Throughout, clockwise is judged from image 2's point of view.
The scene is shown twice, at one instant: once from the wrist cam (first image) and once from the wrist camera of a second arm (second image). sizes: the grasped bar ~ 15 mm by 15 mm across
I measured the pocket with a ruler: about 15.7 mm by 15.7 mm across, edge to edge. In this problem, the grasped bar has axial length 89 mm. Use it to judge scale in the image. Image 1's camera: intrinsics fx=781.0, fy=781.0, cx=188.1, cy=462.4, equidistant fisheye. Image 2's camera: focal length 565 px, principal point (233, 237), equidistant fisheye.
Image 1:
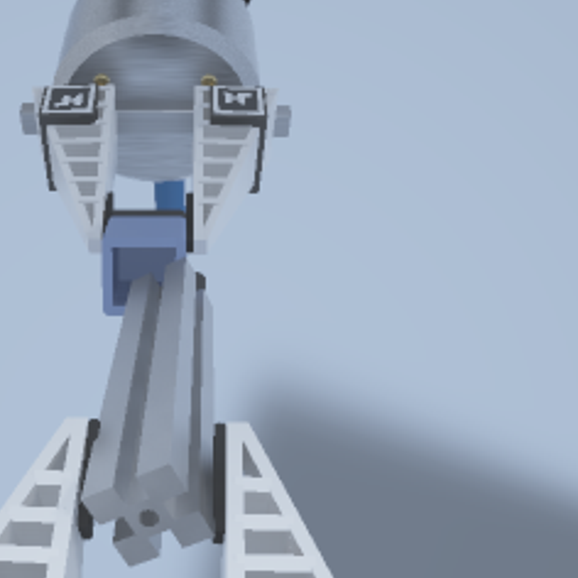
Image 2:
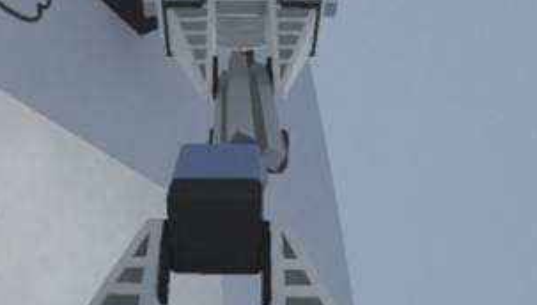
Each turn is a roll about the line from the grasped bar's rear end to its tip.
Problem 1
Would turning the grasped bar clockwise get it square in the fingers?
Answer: No
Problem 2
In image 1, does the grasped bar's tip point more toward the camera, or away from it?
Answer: Away
